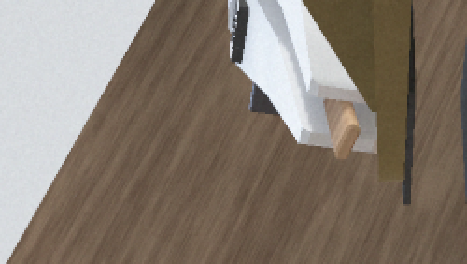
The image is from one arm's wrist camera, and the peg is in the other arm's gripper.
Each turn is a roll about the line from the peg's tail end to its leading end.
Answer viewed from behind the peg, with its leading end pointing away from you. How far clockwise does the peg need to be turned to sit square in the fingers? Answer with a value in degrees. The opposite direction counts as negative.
+14

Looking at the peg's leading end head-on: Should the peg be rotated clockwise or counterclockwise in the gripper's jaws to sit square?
Counterclockwise

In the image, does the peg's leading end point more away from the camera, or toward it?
Toward

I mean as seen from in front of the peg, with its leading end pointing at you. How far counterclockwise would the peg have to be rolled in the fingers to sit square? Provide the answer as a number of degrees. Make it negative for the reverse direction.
+14
